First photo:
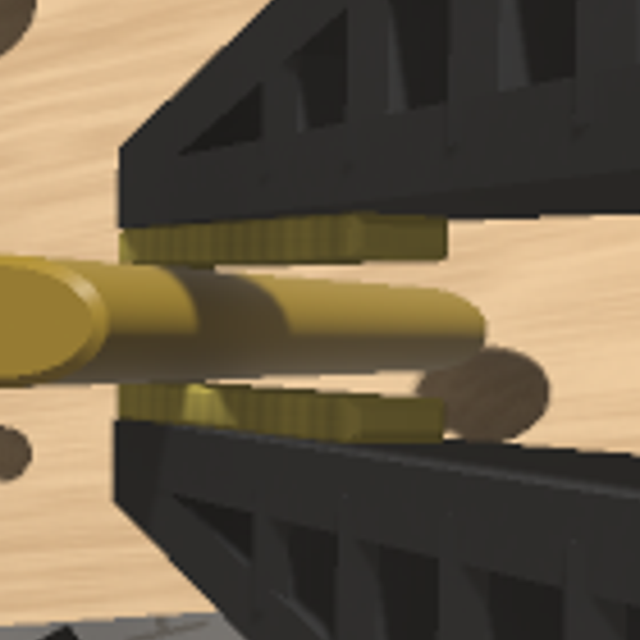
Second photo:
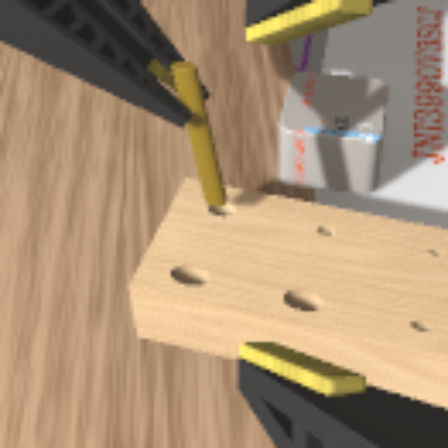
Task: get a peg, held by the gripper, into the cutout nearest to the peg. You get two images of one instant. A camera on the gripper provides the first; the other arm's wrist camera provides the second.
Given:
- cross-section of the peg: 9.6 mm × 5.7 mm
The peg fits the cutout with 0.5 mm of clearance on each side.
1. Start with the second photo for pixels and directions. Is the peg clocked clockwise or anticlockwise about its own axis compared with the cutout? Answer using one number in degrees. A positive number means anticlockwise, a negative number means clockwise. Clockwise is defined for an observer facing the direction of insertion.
-8

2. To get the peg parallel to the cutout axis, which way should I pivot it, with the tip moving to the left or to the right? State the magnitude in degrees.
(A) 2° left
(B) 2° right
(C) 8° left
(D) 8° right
C

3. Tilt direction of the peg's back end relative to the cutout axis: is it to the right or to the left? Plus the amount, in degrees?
Left, 8°

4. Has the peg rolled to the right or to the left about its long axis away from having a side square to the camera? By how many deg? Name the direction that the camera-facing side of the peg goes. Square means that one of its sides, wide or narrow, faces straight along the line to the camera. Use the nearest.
Unclear from this view: somewhere between 65° left and 18° left. I'd look again from closer, or from another side.

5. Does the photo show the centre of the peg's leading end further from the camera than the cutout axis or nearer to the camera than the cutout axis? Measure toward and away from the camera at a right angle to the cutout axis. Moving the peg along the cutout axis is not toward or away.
Nearer

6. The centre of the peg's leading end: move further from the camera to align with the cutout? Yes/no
Yes

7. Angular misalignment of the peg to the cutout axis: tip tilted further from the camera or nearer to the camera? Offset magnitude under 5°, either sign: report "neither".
Nearer

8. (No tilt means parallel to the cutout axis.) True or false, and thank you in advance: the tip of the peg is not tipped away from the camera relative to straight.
True

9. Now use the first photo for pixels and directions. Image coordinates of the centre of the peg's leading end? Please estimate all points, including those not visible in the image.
x=420, y=329

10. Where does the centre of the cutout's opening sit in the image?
x=477, y=398

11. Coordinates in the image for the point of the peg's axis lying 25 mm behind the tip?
x=291, y=327

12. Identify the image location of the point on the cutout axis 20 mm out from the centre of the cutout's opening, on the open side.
x=337, y=393

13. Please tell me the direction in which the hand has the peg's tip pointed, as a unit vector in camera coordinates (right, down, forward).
[0.37, 0.01, 0.93]

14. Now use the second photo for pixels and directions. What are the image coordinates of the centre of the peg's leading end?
x=216, y=202

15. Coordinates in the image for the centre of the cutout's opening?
x=221, y=209

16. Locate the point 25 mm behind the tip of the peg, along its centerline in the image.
x=204, y=149

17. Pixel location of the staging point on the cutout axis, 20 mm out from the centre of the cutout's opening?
x=219, y=171

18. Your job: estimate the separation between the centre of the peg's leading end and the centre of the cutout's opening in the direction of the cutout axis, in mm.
8.0 mm

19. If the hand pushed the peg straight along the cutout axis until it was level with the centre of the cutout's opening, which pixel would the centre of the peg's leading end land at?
x=217, y=217

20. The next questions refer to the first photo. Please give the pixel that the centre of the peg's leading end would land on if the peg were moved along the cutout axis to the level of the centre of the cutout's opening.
x=472, y=334

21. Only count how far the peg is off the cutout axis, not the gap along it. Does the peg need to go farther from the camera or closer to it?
Closer to the camera, by 0.7 mm.

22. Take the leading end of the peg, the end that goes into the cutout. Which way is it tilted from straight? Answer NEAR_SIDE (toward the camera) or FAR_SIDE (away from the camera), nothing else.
FAR_SIDE

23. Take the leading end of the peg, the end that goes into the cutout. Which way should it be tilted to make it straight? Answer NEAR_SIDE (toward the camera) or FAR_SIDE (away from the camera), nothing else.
NEAR_SIDE
